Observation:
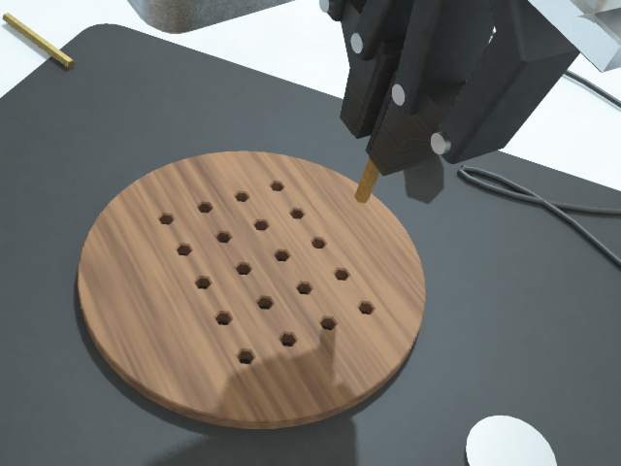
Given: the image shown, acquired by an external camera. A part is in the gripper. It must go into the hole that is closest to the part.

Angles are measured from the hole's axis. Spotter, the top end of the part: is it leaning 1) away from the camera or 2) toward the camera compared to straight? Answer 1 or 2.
2
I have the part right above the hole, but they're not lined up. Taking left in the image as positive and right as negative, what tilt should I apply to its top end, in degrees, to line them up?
5°
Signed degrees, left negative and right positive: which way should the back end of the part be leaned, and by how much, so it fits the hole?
-5°
